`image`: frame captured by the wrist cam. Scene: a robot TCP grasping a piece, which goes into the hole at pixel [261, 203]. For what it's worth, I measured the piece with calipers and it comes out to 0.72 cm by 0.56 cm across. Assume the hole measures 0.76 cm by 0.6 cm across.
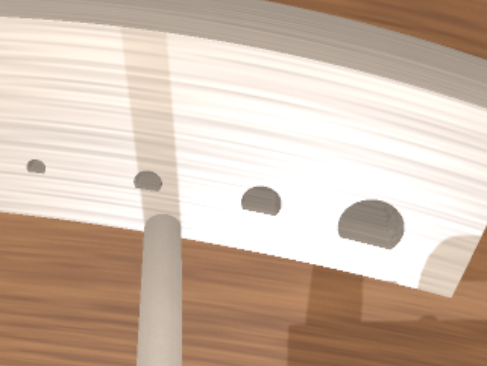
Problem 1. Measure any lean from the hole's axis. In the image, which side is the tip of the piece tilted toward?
Left

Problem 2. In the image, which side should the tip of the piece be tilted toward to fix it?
Right

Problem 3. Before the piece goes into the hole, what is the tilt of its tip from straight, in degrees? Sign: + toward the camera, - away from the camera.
+2°

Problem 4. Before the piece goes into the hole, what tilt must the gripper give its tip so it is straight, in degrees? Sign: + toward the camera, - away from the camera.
-2°

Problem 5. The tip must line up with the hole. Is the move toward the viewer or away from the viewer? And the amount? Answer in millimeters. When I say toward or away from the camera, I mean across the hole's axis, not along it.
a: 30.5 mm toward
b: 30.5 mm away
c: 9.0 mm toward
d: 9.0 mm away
c

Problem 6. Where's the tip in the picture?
[162, 228]

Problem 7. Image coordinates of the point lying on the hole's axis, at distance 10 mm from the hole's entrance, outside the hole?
[259, 232]

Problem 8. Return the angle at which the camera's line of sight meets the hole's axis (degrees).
31°

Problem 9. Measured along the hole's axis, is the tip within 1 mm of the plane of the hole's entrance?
Yes

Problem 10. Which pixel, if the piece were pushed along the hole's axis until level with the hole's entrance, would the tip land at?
[163, 227]
